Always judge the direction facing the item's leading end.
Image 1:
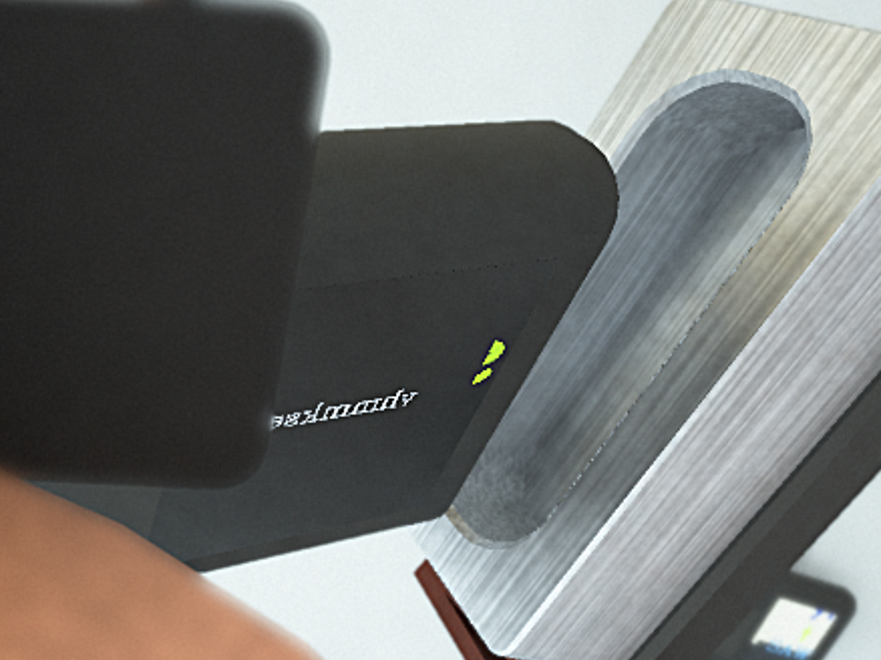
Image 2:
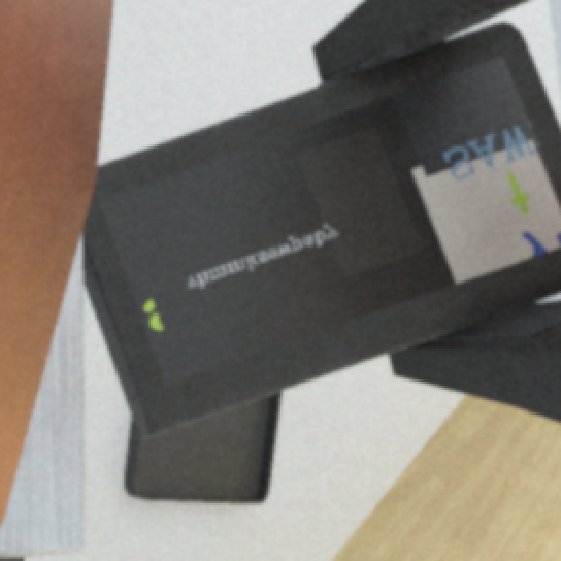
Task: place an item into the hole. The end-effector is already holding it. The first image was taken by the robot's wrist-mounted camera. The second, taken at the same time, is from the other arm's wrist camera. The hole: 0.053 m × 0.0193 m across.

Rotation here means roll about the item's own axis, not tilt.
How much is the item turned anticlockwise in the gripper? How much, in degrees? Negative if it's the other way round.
+14
